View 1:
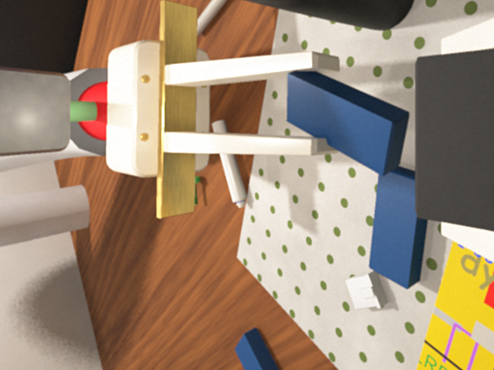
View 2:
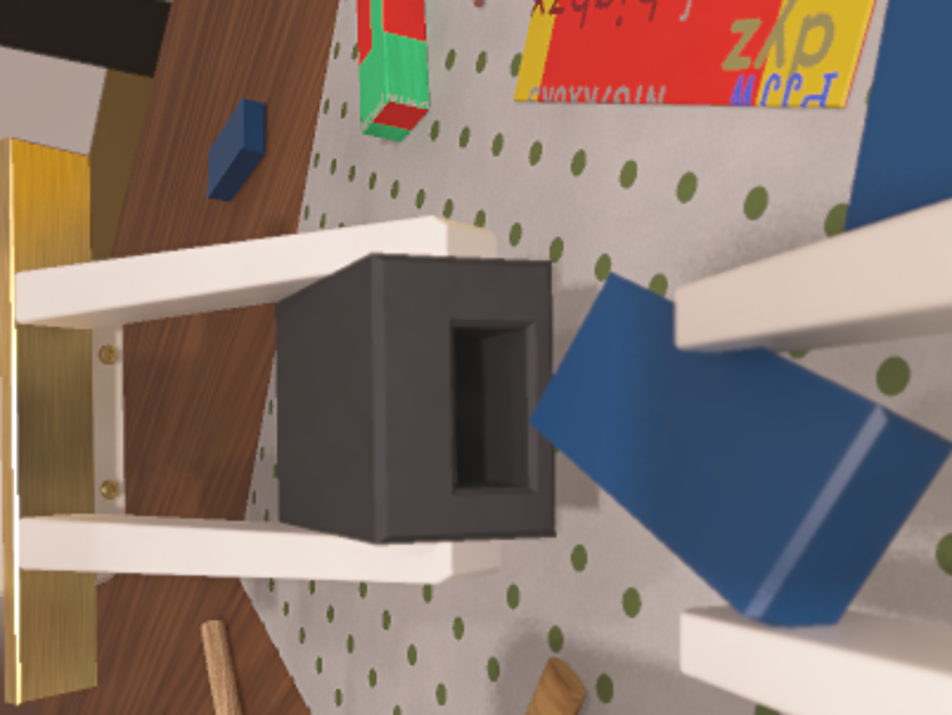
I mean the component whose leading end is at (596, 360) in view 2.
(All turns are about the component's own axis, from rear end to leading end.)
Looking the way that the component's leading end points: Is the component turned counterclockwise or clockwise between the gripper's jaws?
clockwise
